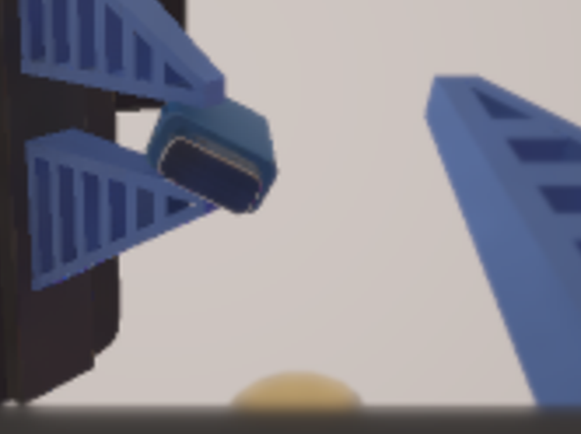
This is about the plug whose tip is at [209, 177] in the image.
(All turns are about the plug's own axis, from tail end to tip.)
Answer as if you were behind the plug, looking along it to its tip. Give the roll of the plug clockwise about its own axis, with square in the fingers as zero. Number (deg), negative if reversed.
-27
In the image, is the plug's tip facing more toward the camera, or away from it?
Toward
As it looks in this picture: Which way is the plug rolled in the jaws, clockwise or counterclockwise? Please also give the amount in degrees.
27° clockwise
